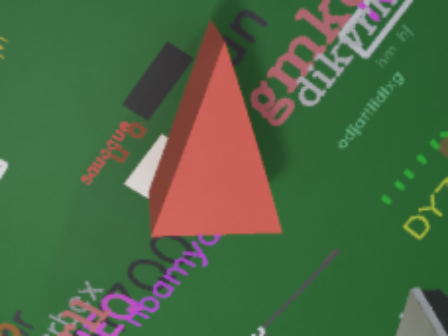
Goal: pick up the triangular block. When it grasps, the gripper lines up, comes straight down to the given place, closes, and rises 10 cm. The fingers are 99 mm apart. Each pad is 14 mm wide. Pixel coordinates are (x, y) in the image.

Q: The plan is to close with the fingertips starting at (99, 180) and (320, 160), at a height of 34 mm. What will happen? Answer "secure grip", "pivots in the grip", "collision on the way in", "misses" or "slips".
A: secure grip
